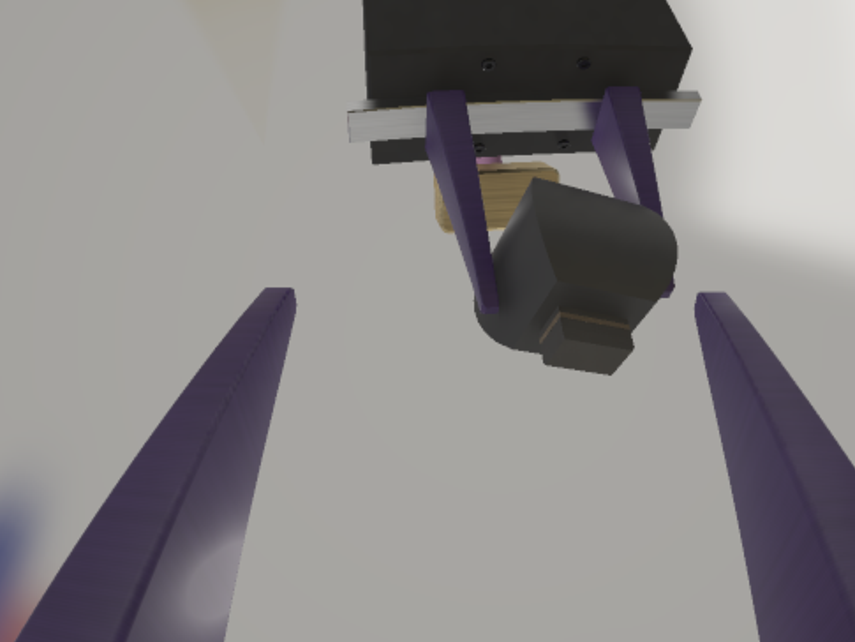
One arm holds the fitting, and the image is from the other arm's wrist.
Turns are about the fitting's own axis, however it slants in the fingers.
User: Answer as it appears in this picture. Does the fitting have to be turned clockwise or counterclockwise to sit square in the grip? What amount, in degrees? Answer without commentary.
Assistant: counterclockwise, 17 degrees
